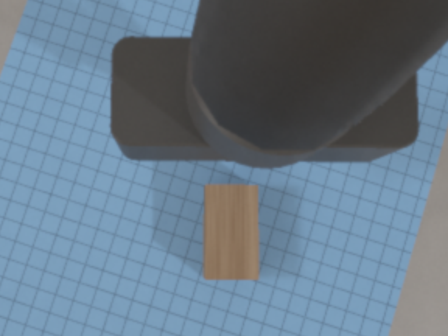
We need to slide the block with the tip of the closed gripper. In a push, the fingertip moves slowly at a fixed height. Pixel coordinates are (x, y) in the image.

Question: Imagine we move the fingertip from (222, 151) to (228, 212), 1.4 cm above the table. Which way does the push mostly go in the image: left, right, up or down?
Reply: down

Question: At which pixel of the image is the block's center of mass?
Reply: (230, 232)

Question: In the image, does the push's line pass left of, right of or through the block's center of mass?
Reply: Through it

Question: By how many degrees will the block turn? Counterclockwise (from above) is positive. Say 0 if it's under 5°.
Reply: 0
